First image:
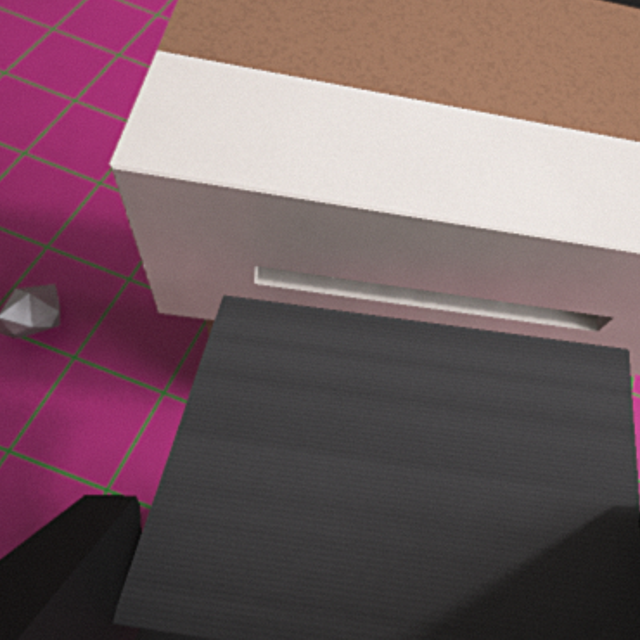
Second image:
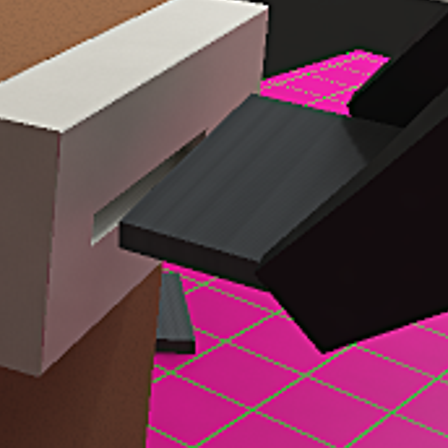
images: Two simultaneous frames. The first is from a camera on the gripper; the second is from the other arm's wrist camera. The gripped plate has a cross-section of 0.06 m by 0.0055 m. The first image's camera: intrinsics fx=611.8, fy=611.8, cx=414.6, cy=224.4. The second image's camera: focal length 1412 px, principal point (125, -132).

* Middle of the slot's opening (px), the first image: (438, 300)
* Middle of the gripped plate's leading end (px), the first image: (422, 328)
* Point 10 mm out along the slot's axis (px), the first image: (436, 357)
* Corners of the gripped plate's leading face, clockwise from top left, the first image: (223, 294), (628, 348), (617, 362), (231, 310)
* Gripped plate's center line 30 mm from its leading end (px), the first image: (393, 551)
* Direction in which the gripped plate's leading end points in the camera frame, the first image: [0.13, -0.82, 0.56]
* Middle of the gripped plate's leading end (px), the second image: (190, 163)
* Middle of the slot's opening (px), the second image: (154, 181)
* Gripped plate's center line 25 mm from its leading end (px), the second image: (308, 194)
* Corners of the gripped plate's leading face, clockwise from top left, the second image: (118, 220), (250, 92), (249, 115), (117, 247)
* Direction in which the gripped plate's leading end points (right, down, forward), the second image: [-0.88, -0.14, 0.45]
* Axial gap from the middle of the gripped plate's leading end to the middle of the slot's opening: 9 mm
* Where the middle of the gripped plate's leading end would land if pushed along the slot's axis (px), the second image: (150, 154)
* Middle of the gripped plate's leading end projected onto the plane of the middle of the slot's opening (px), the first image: (424, 278)
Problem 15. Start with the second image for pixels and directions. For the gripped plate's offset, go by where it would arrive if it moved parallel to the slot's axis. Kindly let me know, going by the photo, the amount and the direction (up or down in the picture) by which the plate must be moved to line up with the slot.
Down, 5 mm
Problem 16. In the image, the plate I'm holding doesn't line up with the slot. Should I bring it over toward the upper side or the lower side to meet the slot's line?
lower
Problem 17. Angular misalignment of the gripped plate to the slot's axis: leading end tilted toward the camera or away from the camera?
Away
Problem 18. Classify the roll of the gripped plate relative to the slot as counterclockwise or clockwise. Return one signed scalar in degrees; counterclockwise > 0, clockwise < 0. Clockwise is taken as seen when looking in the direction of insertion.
+10
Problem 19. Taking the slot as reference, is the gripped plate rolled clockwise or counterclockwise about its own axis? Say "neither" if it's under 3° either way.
Counterclockwise
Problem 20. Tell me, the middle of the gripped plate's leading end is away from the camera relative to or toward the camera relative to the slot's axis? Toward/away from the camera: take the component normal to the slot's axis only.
Toward
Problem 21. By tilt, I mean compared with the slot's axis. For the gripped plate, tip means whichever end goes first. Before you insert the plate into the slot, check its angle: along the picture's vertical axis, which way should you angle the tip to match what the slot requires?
Down
